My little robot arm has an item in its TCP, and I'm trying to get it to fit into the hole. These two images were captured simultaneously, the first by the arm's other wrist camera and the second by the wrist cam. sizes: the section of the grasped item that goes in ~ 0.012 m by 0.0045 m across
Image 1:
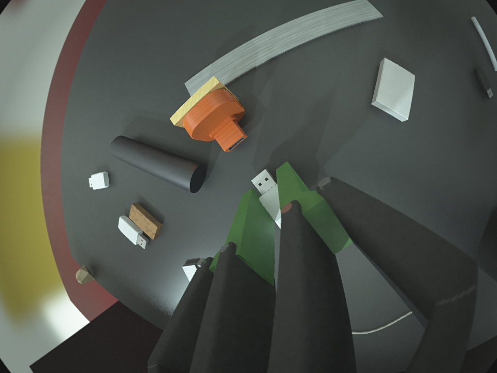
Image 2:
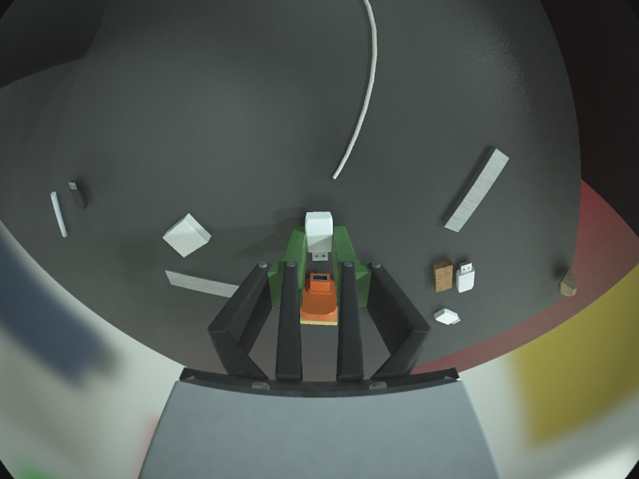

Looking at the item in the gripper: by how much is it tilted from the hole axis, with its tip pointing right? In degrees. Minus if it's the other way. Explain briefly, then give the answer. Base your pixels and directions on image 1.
Tip at (258, 174)
20 mm back along its center line: (277, 199)
If it were straight, that would be at (276, 199)
The difference has a component of 0.7 px right
At about 1.56 px/mm, that's 0.7 / 1.56 = 0.4 mm
Its tail end leans asin(0.4 / 20) = 1° that way, so its tip points left
Answer: -1

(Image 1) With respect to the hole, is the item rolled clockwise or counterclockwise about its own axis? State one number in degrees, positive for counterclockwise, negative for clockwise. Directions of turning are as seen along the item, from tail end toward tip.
3
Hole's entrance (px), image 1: (236, 143)
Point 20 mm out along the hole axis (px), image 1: (253, 167)
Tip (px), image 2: (320, 258)
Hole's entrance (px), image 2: (320, 277)
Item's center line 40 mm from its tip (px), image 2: (318, 220)
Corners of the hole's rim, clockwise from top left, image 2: (313, 275), (327, 275), (327, 280), (312, 279)
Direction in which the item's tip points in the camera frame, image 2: [0.03, 0.70, 0.71]
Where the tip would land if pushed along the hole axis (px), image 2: (319, 279)
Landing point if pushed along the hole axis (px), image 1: (235, 143)

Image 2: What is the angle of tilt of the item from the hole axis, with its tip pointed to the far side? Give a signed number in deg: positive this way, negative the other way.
4

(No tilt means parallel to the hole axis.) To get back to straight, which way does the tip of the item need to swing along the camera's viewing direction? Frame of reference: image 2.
Toward the camera
